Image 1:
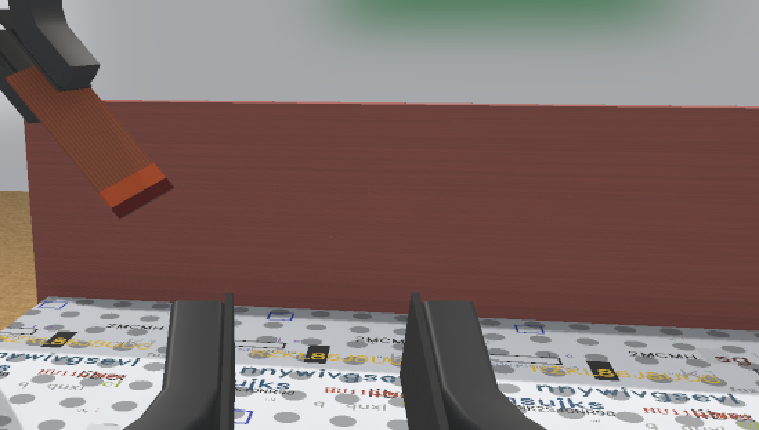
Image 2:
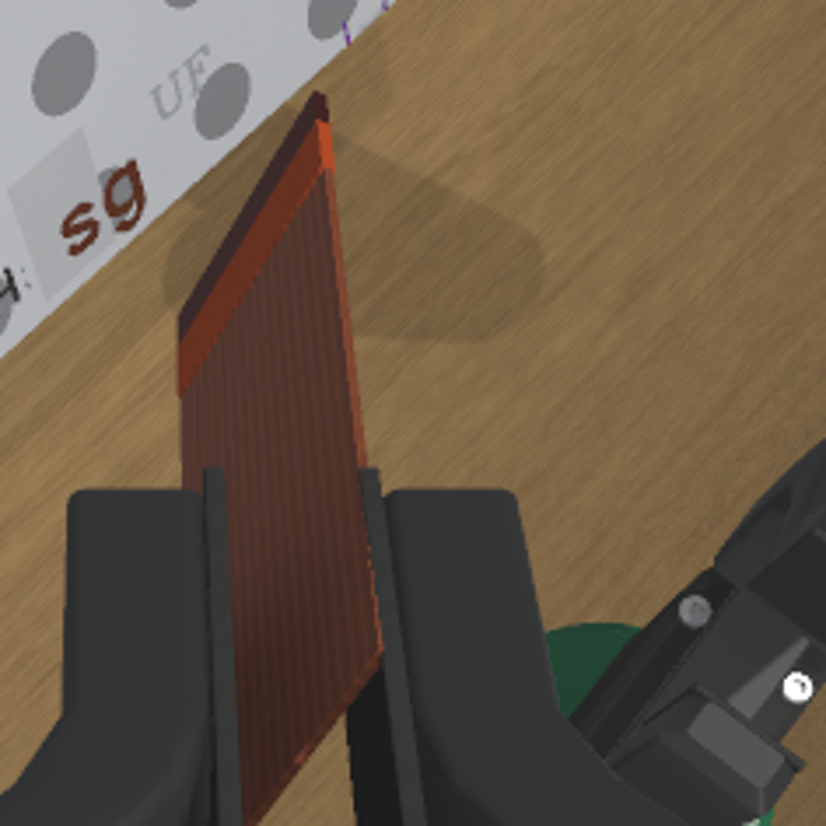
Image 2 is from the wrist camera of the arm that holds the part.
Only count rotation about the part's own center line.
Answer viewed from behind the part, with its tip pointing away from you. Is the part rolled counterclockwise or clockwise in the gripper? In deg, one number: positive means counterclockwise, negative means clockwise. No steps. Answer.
-26
